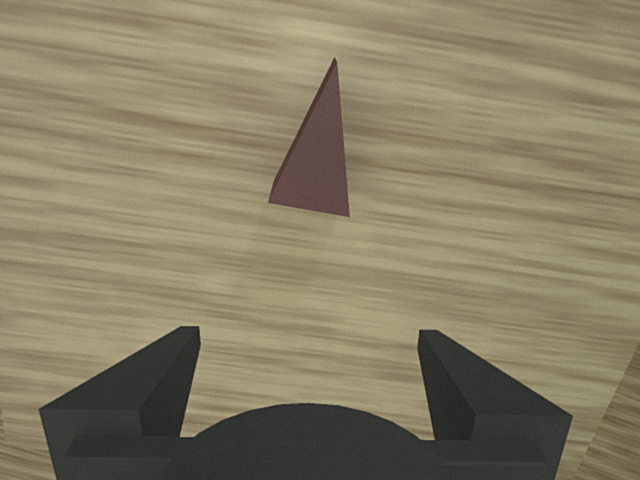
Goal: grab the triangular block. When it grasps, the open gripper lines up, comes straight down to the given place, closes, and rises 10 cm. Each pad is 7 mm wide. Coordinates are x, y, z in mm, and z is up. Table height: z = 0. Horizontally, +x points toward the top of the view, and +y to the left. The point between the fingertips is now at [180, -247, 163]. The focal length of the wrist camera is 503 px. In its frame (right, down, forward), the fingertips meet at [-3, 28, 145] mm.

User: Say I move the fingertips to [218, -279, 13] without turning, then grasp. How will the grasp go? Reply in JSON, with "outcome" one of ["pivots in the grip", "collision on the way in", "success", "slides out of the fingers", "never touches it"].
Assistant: {"outcome": "collision on the way in"}
